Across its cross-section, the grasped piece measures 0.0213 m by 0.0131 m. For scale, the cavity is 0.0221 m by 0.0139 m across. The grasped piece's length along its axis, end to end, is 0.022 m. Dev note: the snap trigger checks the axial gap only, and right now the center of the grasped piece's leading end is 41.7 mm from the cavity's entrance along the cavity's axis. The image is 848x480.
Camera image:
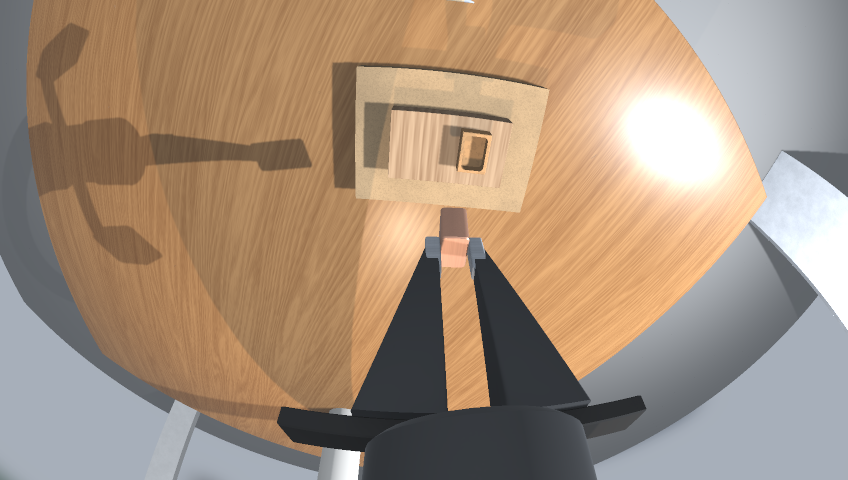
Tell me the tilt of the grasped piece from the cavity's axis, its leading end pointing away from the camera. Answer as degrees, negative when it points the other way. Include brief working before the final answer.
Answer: Leading end at (452, 222)
20 mm back along its center line: (453, 251)
If it were straight, that would be at (455, 245)
The difference has a component of 5.4 px away from the camera
At about 1.7 px/mm, that's 5.4 / 1.7 = 3.2 mm
Its tail end leans asin(3.2 / 20) = 9° that way, so its leading end points towards the camera
=> -9
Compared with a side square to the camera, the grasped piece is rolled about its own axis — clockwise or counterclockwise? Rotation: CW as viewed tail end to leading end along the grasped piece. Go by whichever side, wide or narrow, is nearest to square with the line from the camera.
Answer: clockwise
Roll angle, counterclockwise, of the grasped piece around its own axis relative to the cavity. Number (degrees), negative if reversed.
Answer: 4
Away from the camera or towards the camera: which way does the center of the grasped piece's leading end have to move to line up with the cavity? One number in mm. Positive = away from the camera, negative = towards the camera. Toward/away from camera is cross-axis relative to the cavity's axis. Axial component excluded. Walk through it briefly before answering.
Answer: Leading end at (452, 222), cavity at (474, 153)
Gap along the axis ≈ 41.7 mm
Pushed straight in, it lands at (447, 188)
Its miss has a component of 27.3 px away from the camera
Scale that way ≈ 1.47 px/mm
Offset = 27.3 / 1.47 = 18.6 mm
=> -18.6
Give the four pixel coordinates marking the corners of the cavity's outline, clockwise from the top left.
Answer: (465, 135), (488, 138), (482, 171), (460, 169)
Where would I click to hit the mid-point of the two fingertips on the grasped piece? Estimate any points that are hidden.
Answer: (453, 243)
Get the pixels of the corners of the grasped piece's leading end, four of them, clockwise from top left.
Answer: (441, 207), (465, 208), (461, 237), (439, 236)
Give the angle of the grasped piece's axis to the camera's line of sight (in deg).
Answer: 42°
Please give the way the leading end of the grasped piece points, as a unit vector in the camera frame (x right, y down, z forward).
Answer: [0.04, -0.71, 0.70]
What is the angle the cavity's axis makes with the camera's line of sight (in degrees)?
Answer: 21°
